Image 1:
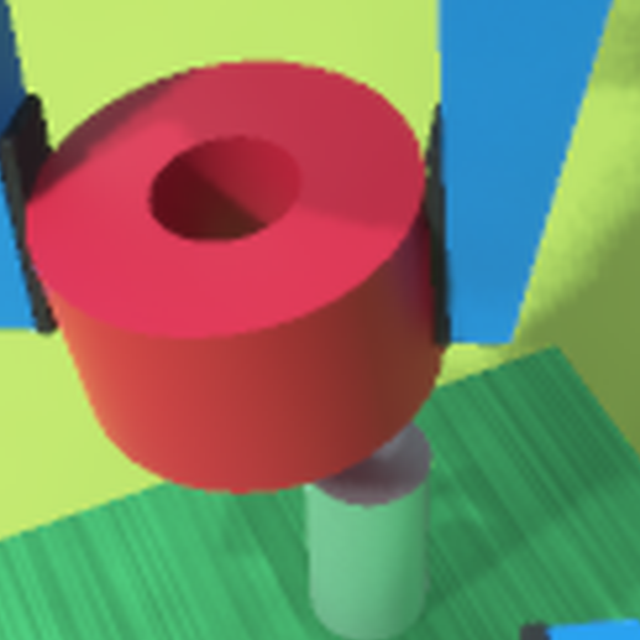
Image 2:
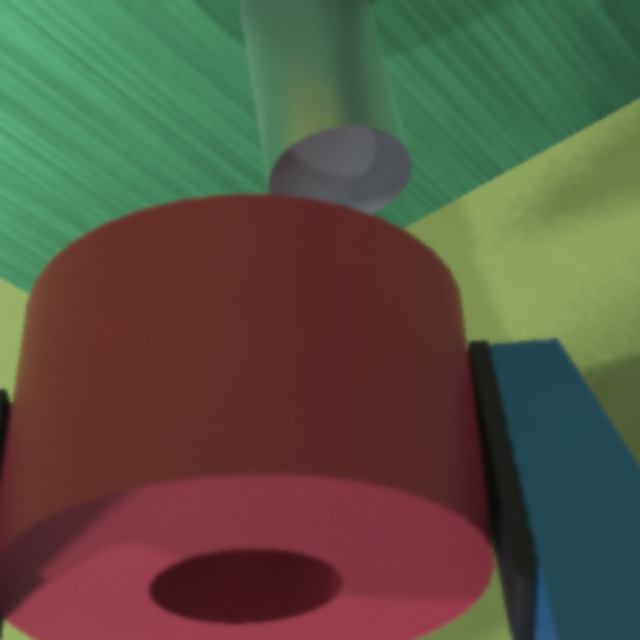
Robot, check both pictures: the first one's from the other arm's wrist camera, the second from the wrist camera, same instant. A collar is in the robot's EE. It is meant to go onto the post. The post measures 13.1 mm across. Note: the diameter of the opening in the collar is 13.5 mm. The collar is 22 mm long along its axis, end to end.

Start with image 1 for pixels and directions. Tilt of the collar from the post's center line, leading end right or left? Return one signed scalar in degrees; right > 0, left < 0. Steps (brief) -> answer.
Leading end at (266, 349)
20 mm back along its center line: (228, 201)
If it were straight, that would be at (256, 195)
The difference has a component of 28.1 px left
At about 11.49 px/mm, that's 28.1 / 11.49 = 2.4 mm
Its rear end leans asin(2.4 / 20) = 7° that way, so its leading end points right
=> +7

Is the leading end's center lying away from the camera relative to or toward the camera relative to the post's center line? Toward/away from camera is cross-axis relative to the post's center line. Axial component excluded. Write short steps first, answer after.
Image 1: leading end at (266, 349), post at (368, 455)
Image 2: leading end at (248, 323), post at (340, 176)
Let g be the gap along the axis, d the offset away from image 1's camera, and s the offset to the right in image 1
s ≈ -9.7 mm
In image 1 it looks 10.4 mm out along the axis: 0.63 g + 0.78 d + 0.03 s = 10.4
In image 2 it looks 10.1 mm out along the axis: 0.76 g - 0.65 d - 0.04 s = 10.1
Solving: g = 14.5 mm, d = 2.0 mm
=> away

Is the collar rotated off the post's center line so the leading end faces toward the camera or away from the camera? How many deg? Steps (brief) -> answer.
If it were straight, the collar would be seen about 43° from end-on
It's seen about 42° from end-on
Its rear end leans 43 - 42 = 1° toward the camera, so its leading end points away from the camera
=> 1° away

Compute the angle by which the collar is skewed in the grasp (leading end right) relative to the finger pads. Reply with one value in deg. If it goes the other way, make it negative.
+2
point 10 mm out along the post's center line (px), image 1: (368, 391)
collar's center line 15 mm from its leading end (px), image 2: (247, 499)
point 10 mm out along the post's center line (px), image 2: (359, 263)
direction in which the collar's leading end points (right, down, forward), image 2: [-0.08, -0.74, 0.66]
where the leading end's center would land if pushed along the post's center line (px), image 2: (231, 190)
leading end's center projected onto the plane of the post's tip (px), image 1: (273, 444)
